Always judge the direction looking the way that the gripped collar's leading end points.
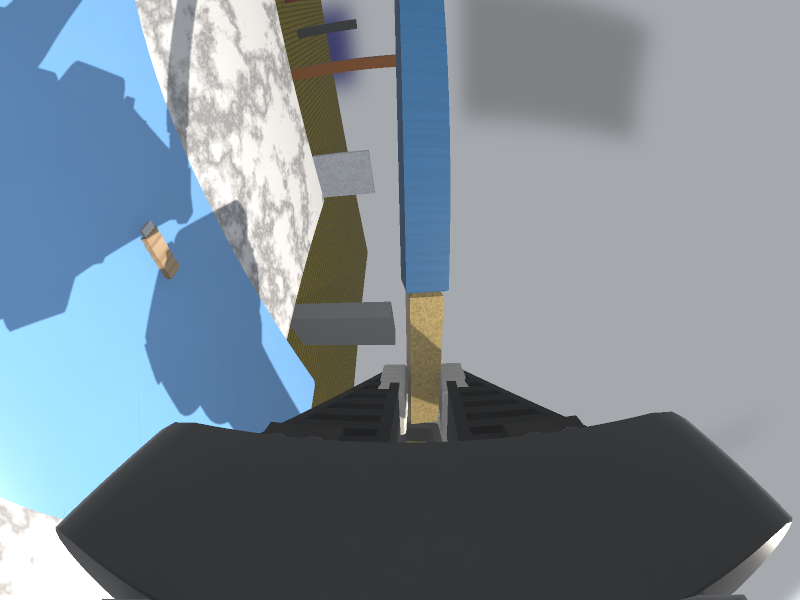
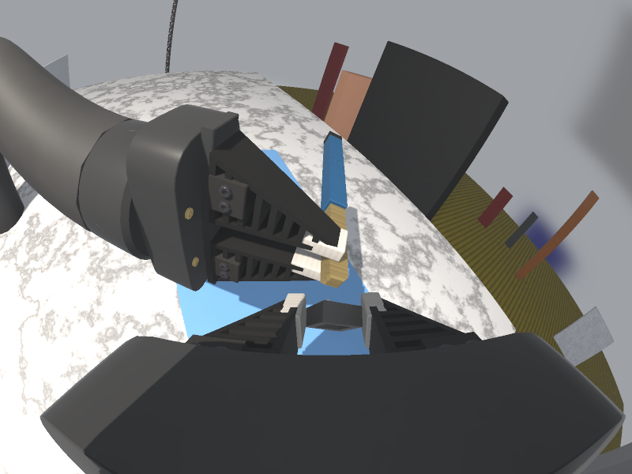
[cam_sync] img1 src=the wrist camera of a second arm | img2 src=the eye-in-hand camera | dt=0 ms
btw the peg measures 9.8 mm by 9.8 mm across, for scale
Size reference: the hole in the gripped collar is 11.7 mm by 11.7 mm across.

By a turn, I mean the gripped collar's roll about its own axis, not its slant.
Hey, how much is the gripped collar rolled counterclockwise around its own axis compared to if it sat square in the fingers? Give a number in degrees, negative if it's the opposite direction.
-28.0
